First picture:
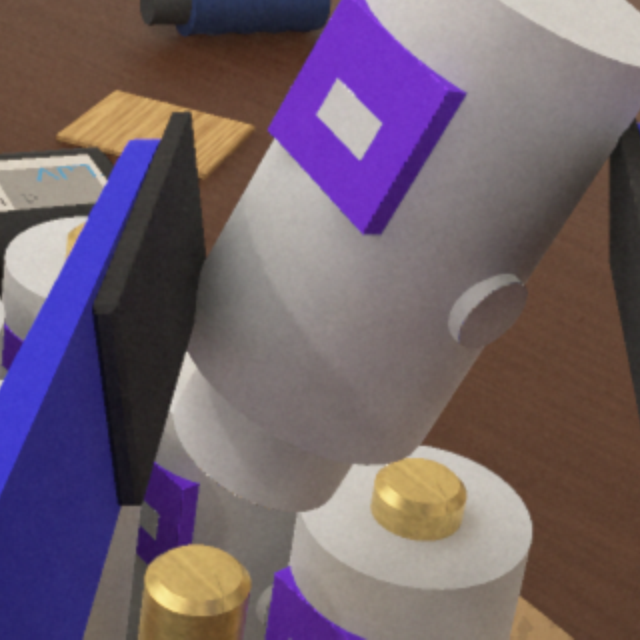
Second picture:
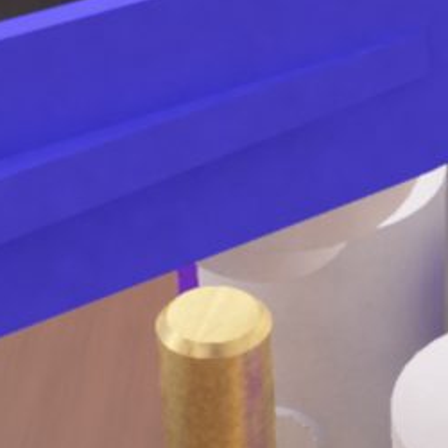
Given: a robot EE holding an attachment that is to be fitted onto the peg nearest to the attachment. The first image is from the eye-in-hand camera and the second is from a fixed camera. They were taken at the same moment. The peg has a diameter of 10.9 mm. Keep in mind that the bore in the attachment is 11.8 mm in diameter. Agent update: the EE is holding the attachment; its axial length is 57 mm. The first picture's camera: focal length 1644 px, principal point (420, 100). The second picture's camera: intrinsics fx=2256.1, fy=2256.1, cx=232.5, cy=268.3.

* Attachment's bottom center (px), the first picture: (255, 447)
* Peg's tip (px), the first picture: (199, 572)
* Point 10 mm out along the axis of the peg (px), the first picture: (210, 491)
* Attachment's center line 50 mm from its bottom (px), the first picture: (502, 43)
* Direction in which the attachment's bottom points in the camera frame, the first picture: [-0.49, 0.81, 0.33]
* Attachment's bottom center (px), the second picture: (252, 201)
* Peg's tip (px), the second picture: (213, 314)
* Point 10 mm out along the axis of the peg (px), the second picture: (207, 227)
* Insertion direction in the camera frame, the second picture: [0.05, 0.81, 0.59]
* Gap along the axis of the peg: 14.1 mm
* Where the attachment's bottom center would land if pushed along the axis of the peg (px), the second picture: (258, 325)
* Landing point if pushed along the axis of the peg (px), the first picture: (239, 560)
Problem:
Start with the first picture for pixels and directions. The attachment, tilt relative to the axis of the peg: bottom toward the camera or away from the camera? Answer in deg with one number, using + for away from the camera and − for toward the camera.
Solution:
0.6
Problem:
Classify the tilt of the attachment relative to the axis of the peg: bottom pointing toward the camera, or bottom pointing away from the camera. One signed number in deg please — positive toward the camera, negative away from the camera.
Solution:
-0.6
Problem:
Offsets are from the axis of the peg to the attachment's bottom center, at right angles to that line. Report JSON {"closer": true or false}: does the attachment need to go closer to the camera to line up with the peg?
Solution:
{"closer": true}
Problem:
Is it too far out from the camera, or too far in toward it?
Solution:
Too far out from the camera, 2.6 mm.
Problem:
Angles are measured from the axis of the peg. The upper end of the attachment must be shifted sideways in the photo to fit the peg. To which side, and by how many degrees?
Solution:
Left, 20.1°
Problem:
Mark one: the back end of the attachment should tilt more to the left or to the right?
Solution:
left
